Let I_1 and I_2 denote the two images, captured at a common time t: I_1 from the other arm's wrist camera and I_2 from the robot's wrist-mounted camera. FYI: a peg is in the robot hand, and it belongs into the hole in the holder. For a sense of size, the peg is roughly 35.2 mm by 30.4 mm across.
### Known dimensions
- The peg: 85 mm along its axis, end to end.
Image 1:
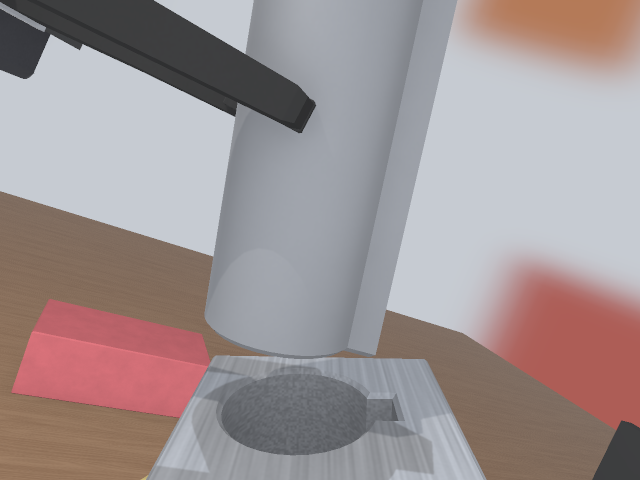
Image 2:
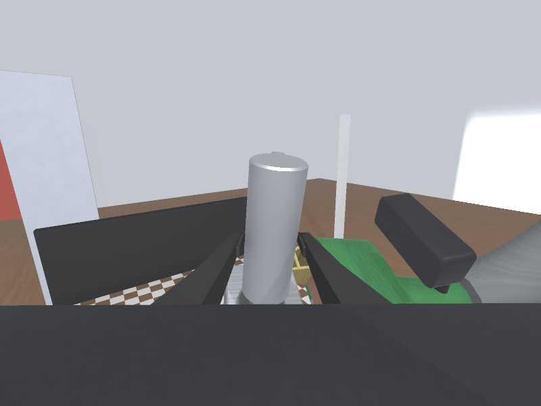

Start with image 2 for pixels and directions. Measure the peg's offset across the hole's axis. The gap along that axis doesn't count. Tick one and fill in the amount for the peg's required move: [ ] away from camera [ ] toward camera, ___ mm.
Away from camera, 3.7 mm
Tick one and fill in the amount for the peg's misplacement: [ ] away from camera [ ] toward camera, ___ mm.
Toward camera, 3.7 mm
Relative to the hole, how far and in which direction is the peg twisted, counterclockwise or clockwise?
It's twisted 11° clockwise.
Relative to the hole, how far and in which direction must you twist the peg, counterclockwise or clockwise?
Twist it 11° counterclockwise.
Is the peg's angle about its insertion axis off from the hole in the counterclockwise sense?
No.
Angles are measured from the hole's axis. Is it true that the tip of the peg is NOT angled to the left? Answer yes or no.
yes
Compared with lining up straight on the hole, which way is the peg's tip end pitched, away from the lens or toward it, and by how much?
Toward the lens, 9°
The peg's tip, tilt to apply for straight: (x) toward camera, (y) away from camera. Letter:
y
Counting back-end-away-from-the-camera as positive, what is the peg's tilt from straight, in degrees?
9 degrees
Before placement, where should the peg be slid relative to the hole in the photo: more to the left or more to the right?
It should be slid more to the left.
